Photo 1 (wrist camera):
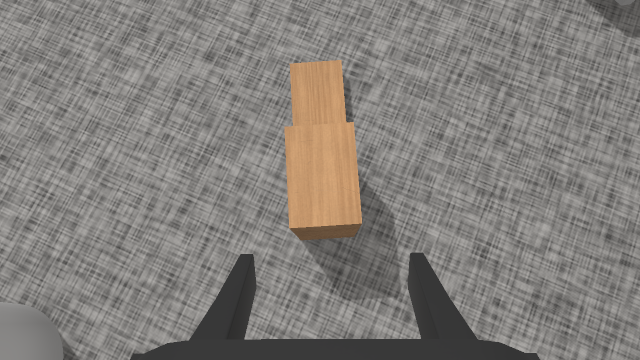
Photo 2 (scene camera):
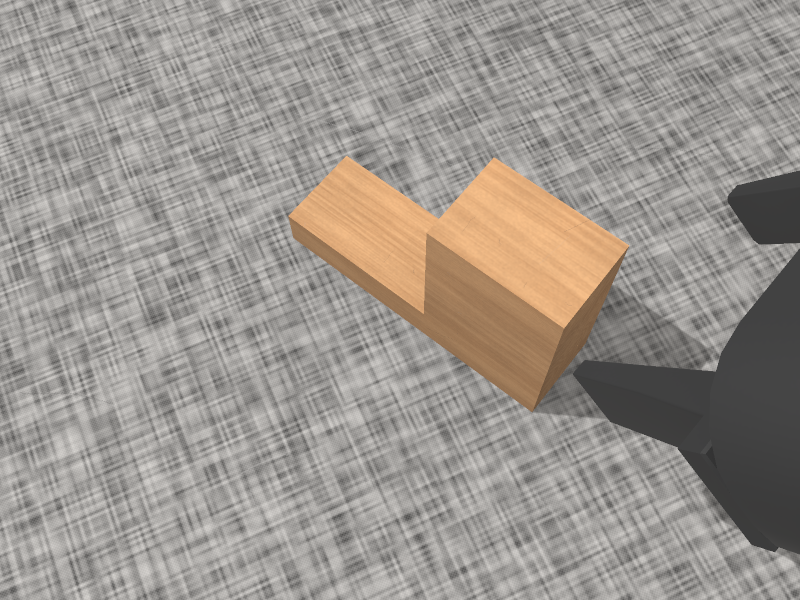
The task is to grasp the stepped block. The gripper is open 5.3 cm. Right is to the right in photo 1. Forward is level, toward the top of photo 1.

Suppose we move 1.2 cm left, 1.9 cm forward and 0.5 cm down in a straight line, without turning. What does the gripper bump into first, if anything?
Nothing
